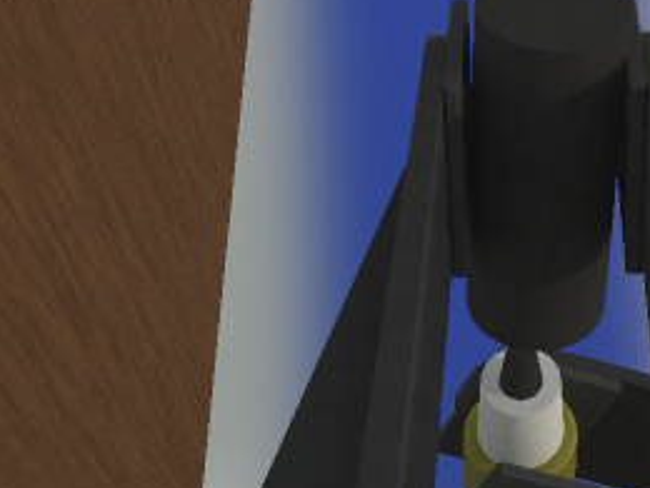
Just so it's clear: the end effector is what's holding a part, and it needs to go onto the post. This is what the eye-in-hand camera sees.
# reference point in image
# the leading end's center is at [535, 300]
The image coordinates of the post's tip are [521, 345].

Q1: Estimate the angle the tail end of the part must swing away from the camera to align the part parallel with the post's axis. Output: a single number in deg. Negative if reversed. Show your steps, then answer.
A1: Leading end at [535, 300]
30 mm back along its center line: [549, 70]
If it were straight, that would be at [539, 95]
The difference has a component of 26.3 px farther from the camera
At about 7.28 px/mm, that's 26.3 / 7.28 = 3.6 mm
Its tail end leans asin(3.6 / 30) = 7° that way, so its leading end points closer to the camera
Answer: -7
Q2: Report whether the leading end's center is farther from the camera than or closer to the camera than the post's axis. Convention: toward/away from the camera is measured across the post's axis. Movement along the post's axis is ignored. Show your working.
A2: Leading end at [535, 300], post at [521, 345]
Gap along the axis ≈ 11.6 mm
Pushed straight on, it lands at [534, 367]
Its miss has a component of 21.5 px closer to the camera
Scale that way ≈ 7.59 px/mm
Offset = 21.5 / 7.59 = 2.8 mm
Answer: Closer
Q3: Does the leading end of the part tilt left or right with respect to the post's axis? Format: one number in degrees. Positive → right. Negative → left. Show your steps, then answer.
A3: Leading end at [535, 300]
30 mm back along its center line: [549, 70]
If it were straight, that would be at [539, 95]
The difference has a component of 10.3 px right
At about 10.51 px/mm, that's 10.3 / 10.51 = 1.0 mm
Its tail end leans asin(1.0 / 30) = 2° that way, so its leading end points left
Answer: -2
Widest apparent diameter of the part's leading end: 138 px
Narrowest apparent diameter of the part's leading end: 101 px
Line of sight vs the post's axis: 36°
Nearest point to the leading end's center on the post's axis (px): [521, 278]
